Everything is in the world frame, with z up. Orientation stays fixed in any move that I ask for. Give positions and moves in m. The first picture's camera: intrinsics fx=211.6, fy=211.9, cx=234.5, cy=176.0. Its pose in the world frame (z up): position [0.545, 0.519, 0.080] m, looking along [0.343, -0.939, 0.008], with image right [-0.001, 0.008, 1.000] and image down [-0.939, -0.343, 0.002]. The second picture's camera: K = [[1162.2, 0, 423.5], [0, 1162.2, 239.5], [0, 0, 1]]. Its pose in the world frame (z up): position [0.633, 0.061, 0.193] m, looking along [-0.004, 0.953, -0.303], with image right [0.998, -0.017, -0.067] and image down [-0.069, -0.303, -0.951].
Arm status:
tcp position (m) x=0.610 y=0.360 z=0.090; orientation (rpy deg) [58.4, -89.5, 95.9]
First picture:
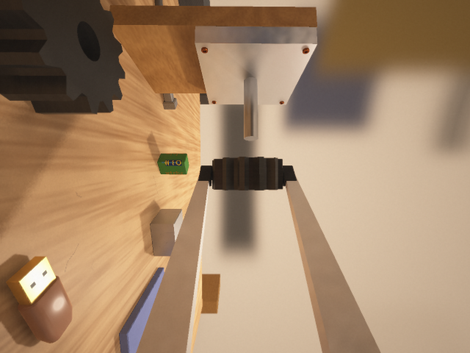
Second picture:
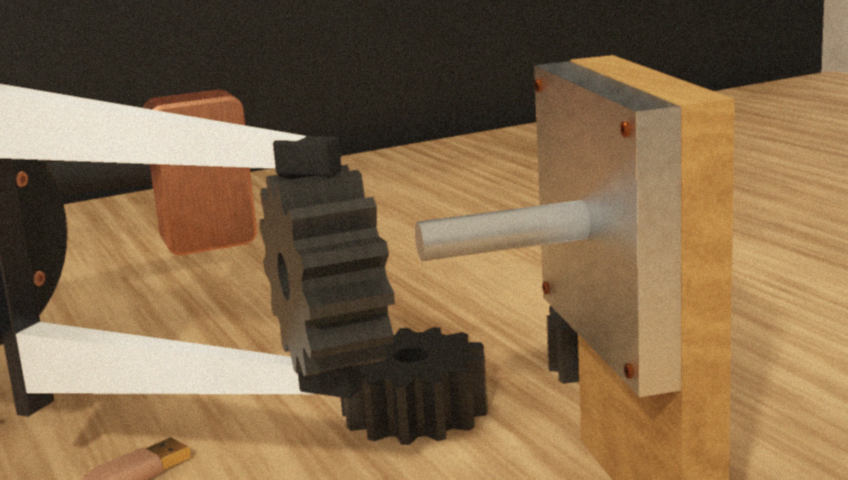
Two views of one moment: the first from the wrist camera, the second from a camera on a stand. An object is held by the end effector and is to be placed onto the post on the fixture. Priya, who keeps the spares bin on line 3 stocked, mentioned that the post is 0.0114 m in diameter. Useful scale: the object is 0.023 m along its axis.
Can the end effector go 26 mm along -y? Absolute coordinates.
x=0.610 y=0.334 z=0.090
